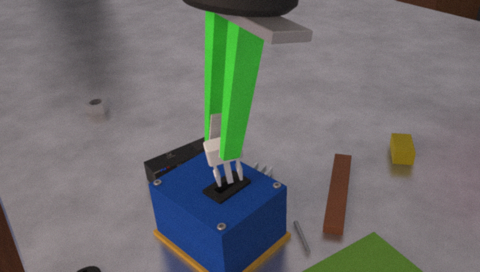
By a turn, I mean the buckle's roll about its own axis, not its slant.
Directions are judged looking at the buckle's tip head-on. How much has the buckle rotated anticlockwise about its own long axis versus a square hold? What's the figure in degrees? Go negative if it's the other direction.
16.6
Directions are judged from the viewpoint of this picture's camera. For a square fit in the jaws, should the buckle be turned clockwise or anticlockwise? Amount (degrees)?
anticlockwise, 16.6°
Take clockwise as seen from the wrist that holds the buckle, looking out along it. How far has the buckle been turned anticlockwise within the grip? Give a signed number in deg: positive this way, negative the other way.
-16.6
